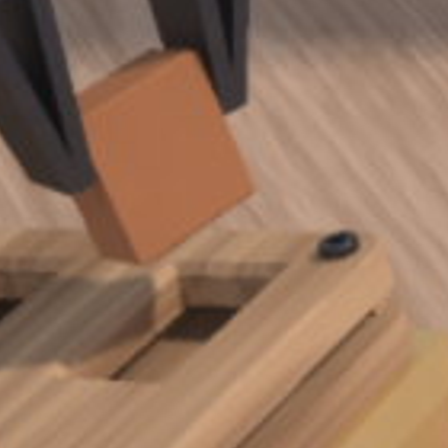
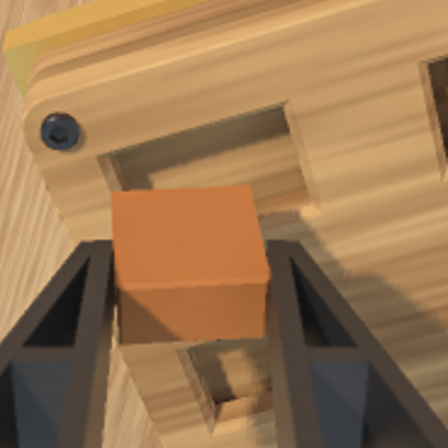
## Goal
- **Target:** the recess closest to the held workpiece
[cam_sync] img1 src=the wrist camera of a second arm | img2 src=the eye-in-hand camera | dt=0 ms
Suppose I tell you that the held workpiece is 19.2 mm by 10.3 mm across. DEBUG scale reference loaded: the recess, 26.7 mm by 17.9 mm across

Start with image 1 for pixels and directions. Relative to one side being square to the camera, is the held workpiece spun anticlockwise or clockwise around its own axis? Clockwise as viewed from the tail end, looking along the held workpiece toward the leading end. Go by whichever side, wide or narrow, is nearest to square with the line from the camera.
Anticlockwise
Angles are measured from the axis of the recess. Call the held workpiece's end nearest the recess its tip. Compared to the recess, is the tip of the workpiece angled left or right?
Right.
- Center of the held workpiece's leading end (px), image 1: (179, 227)
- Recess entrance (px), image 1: (168, 318)
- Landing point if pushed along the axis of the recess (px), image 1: (207, 301)
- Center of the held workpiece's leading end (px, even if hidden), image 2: (180, 215)
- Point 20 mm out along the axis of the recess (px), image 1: (117, 183)
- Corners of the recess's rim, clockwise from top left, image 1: (56, 370), (174, 265), (276, 268), (160, 377)
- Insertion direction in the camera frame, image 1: [0.29, 0.83, 0.47]
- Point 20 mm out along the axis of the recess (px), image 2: (221, 262)
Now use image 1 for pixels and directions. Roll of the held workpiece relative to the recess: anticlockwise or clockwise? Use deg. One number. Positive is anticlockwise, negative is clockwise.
-17
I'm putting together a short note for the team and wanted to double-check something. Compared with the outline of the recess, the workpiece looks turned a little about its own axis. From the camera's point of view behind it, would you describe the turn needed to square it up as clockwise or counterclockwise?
Counterclockwise
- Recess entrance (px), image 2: (212, 186)
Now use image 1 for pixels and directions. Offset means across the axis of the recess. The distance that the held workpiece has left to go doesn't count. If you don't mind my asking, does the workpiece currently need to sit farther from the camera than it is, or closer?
closer
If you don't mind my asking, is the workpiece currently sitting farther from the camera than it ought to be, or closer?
farther
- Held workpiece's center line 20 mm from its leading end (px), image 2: (193, 310)
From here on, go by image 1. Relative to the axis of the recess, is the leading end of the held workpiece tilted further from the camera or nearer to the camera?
Nearer
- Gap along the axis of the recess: 11.2 mm
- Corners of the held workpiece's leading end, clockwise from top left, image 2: (114, 192), (245, 186), (243, 238), (116, 244)
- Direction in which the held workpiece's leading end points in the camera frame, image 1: [0.37, 0.82, 0.43]
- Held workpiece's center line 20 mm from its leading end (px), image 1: (116, 88)
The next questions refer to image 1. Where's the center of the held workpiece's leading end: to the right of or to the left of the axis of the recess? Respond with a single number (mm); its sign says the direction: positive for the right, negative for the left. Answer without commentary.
5.6
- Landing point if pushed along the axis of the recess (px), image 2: (177, 175)
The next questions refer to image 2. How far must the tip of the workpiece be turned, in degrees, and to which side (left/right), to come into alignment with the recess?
2 degrees, right
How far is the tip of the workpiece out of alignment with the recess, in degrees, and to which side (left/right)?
2 degrees, left
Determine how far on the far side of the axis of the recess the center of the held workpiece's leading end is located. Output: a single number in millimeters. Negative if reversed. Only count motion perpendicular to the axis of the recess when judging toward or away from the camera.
-2.4
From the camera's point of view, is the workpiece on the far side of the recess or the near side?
The near side
